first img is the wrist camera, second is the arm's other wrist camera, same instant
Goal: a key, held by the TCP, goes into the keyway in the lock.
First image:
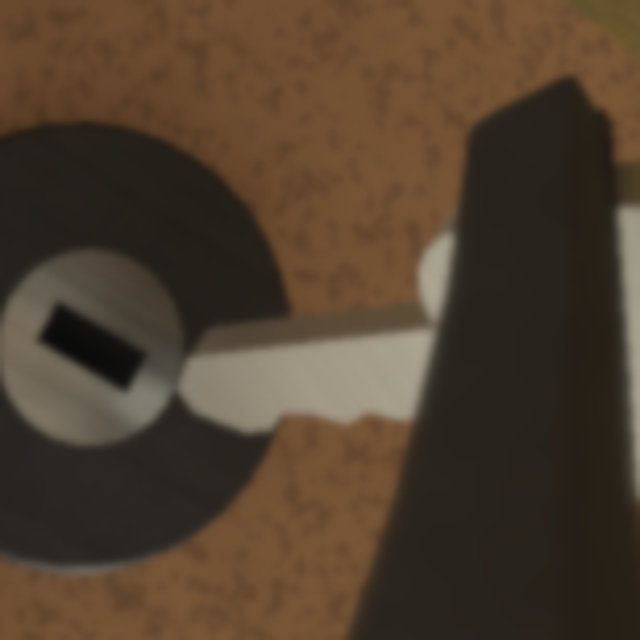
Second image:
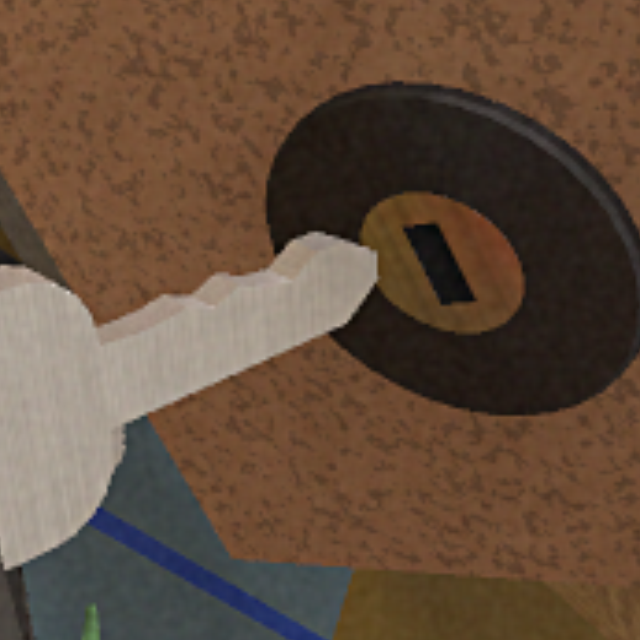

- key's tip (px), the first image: [195, 385]
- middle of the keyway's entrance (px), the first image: [92, 347]
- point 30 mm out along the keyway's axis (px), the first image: [292, 353]
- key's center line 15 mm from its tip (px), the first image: [369, 367]
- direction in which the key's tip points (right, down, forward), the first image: [-0.78, 0.09, 0.62]
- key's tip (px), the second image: [364, 260]
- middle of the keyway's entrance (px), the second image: [439, 264]
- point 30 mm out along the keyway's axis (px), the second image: [220, 520]
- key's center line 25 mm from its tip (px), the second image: [75, 388]
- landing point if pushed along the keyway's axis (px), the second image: [410, 208]
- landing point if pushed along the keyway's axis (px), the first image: [156, 383]

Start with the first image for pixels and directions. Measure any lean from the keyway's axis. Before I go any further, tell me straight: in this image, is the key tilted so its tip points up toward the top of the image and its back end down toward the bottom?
No

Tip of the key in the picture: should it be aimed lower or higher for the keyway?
higher

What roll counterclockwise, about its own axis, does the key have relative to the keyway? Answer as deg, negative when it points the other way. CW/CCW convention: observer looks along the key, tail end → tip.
-17

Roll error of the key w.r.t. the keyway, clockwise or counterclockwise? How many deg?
clockwise, 17°

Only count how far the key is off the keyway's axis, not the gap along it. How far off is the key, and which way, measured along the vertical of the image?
2.2 mm toward the bottom

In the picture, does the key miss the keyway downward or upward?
It misses downward in the picture.

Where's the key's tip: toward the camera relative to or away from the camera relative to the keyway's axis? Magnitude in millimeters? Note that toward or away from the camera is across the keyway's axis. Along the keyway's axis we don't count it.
away, 4.7 mm

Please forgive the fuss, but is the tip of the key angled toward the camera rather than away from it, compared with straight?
Yes

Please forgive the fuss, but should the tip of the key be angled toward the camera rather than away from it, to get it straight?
No

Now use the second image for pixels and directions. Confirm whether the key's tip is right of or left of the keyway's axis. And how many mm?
left, 4.3 mm

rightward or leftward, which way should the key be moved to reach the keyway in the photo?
rightward

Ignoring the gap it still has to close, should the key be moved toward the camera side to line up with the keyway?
No
